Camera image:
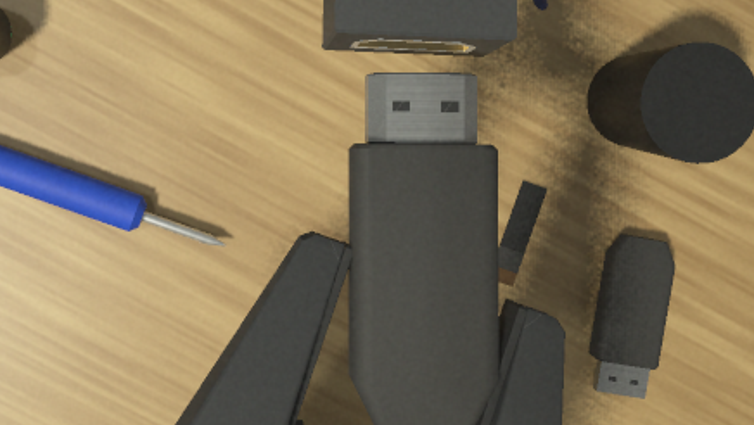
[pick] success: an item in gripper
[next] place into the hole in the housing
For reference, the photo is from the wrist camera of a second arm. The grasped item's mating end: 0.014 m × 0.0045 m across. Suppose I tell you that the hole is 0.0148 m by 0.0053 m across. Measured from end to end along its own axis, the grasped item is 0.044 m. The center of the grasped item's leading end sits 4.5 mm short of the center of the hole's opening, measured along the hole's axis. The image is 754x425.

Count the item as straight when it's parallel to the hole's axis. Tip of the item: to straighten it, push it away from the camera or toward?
Away

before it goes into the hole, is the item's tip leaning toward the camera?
yes

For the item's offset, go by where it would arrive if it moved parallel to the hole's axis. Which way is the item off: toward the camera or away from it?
Toward the camera, 4.8 mm.

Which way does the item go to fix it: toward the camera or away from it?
Away from the camera, 4.8 mm.

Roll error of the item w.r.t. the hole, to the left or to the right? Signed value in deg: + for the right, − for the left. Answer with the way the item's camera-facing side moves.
-1

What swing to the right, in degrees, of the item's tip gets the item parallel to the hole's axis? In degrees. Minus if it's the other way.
1

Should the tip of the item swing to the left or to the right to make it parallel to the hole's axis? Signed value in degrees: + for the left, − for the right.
-1

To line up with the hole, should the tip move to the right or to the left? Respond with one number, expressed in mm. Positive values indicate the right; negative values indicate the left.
-1.1

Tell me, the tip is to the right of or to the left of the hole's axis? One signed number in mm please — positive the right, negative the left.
1.1

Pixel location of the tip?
(421, 73)

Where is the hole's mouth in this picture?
(414, 45)

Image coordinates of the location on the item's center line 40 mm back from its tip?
(422, 390)

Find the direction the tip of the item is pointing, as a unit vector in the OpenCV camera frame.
[0.01, -1.00, 0.04]

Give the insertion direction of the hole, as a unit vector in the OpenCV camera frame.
[0.04, -0.99, 0.11]

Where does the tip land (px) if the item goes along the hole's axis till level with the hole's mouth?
(422, 38)
